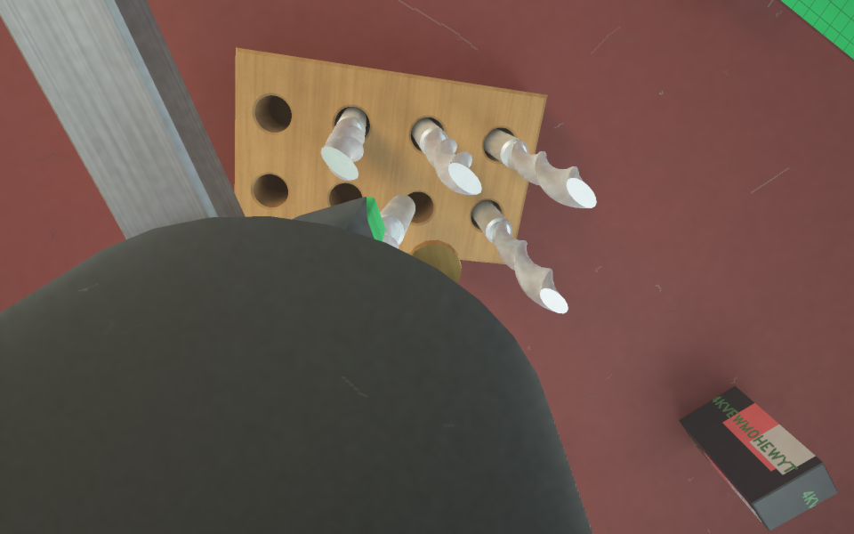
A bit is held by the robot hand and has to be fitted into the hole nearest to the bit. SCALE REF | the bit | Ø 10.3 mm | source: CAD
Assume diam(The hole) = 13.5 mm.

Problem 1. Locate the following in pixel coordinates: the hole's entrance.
(417, 208)
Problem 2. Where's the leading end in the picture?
(402, 207)
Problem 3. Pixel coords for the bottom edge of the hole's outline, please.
(417, 223)
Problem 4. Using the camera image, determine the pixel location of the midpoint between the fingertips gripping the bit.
(355, 263)
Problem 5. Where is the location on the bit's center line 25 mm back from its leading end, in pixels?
(395, 218)
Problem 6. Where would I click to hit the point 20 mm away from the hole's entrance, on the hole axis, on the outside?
(422, 221)
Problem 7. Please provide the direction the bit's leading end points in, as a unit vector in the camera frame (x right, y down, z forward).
[0.05, -0.26, 0.96]
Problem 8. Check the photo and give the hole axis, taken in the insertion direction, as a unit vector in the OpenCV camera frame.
[-0.10, -0.37, 0.92]
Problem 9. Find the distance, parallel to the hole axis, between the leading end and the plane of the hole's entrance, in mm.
13.0 mm
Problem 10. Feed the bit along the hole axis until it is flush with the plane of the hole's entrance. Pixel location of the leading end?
(400, 199)
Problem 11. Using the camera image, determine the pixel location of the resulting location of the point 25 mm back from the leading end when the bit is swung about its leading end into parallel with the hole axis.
(406, 226)
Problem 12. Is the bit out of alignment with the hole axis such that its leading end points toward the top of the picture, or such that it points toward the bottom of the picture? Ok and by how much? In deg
7° down
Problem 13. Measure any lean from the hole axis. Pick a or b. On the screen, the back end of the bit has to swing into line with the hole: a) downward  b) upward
a
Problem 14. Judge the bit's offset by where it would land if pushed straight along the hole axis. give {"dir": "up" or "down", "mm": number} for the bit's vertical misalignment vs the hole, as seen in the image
{"dir": "up", "mm": 3.8}
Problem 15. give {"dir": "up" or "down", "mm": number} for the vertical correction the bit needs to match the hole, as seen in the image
{"dir": "down", "mm": 3.8}
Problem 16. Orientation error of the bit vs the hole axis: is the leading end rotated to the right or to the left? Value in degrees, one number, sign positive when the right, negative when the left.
9
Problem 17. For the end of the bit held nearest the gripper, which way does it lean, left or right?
left
